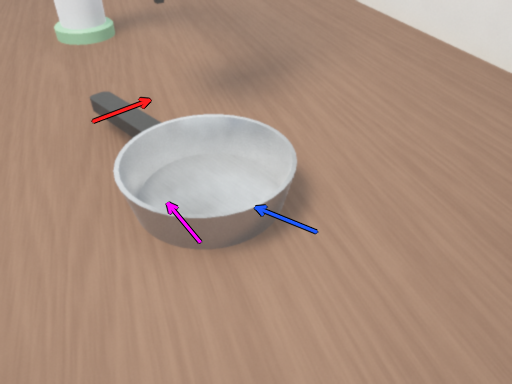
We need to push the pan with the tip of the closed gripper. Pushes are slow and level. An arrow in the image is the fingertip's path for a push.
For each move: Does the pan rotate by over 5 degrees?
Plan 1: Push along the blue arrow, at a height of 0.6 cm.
No.
